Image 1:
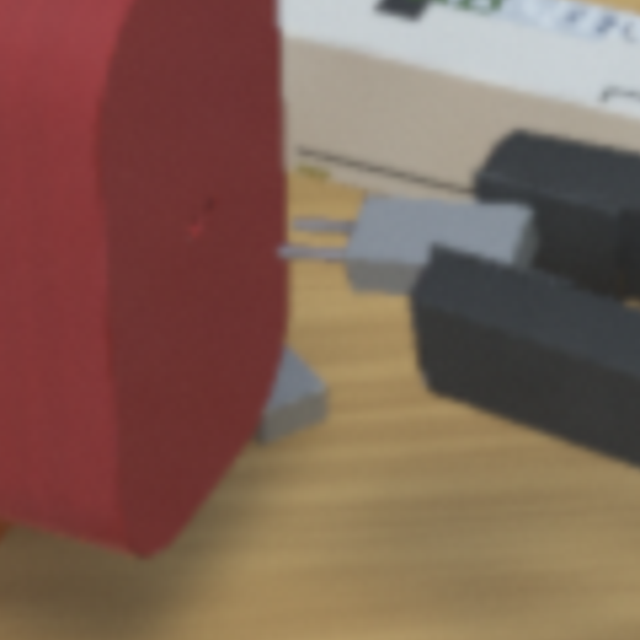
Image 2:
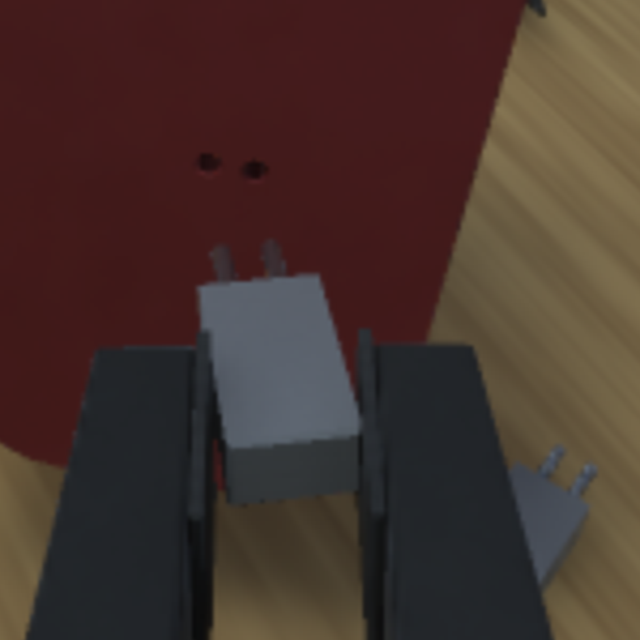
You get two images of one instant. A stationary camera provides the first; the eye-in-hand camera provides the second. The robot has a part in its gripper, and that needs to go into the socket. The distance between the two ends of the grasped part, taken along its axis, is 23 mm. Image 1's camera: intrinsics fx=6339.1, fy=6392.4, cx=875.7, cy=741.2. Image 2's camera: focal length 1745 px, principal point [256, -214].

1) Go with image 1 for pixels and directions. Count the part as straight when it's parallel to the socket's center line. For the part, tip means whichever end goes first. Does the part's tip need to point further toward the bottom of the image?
No

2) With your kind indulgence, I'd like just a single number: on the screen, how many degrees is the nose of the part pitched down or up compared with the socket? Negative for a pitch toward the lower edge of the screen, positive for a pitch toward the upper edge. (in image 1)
-10°

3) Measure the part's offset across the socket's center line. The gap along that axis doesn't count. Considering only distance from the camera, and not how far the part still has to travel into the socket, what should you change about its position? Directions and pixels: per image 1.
Move it closer to the camera

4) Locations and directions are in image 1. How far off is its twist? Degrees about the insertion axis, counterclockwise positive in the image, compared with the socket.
+12
